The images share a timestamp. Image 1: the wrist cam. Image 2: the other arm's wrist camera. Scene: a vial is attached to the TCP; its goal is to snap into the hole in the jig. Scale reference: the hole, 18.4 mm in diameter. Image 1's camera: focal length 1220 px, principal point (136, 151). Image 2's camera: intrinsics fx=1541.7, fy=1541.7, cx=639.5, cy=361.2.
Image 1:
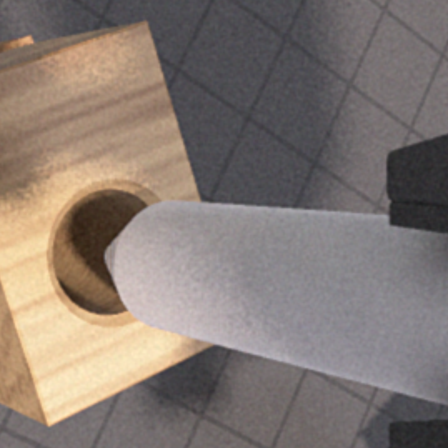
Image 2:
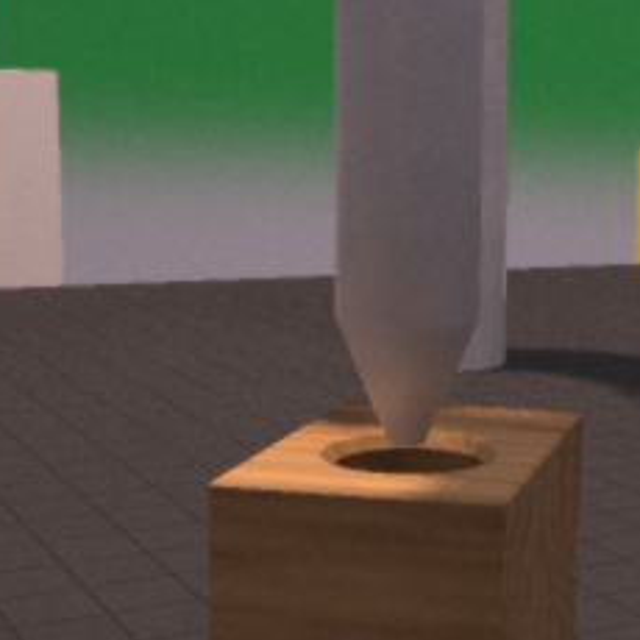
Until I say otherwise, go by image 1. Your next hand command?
It's lined up and straight, so guide it straight in.
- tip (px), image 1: (118, 256)
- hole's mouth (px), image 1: (114, 252)
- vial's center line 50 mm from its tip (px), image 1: (332, 291)
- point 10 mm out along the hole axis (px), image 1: (148, 258)
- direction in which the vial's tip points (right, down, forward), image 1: [-0.47, 0.00, 0.88]
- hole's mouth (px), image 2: (409, 452)
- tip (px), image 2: (406, 442)
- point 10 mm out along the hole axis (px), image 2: (410, 372)
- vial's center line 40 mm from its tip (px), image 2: (409, 110)
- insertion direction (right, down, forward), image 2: [-0.03, 0.98, 0.17]
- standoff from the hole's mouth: 1.3 mm
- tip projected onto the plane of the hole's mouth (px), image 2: (406, 453)
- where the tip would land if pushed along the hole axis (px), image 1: (114, 255)
